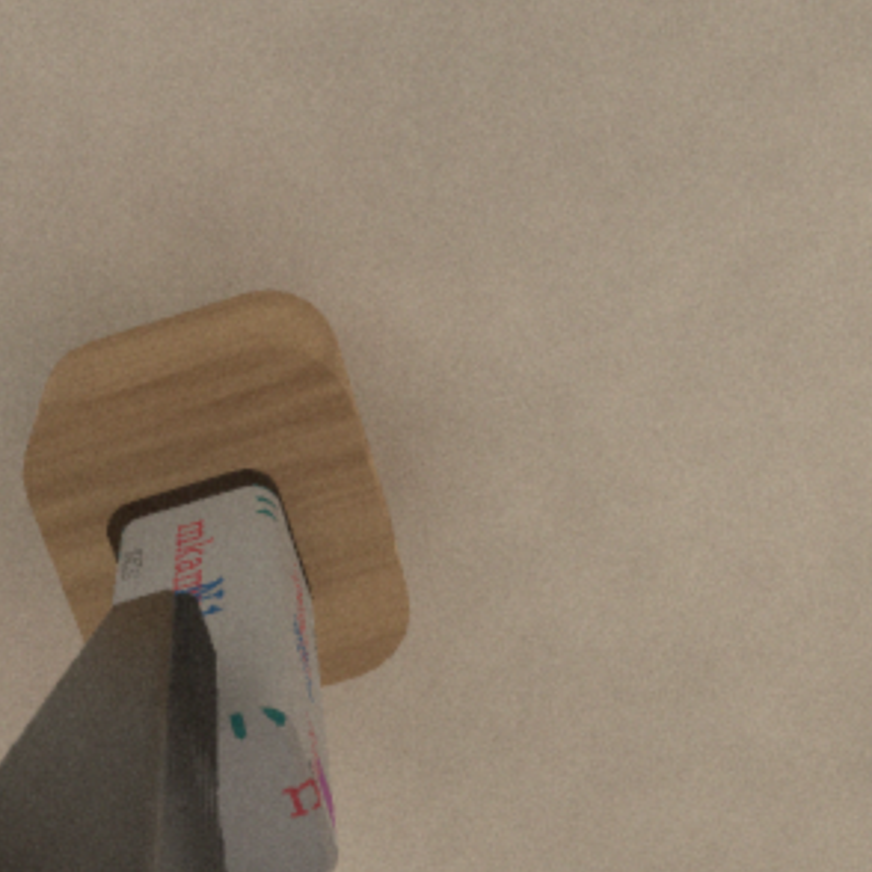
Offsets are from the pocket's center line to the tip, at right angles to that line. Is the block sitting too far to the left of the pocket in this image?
No
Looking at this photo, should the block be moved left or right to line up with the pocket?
It should be moved left.
